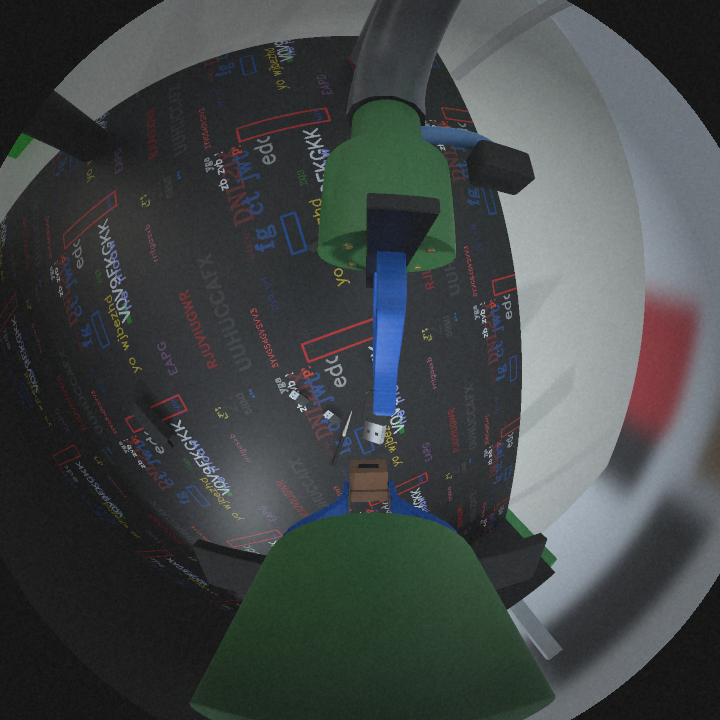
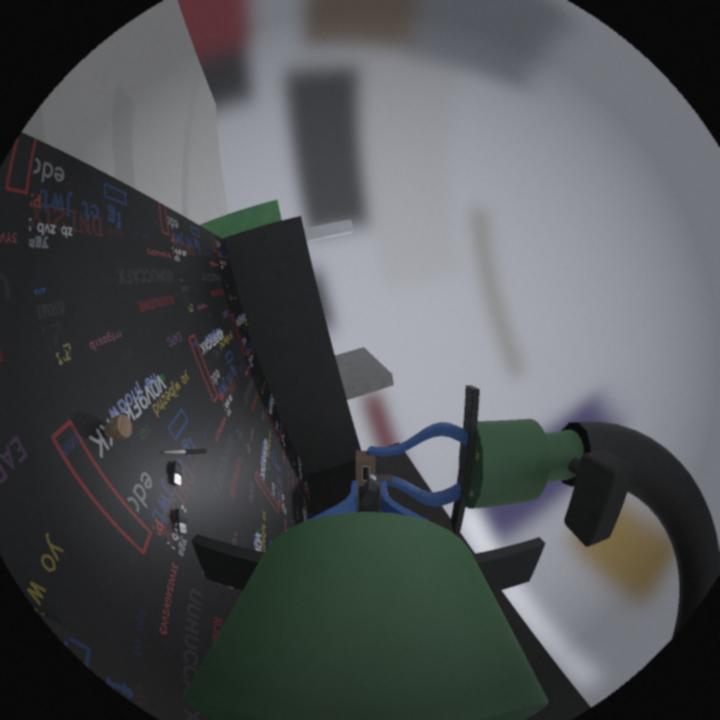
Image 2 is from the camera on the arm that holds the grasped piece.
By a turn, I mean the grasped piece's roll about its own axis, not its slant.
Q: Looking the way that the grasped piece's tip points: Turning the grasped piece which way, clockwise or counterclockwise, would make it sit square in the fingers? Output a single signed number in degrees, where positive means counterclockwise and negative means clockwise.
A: 30
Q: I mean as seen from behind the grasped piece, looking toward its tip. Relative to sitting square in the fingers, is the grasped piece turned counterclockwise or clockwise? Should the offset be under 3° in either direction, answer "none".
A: Clockwise
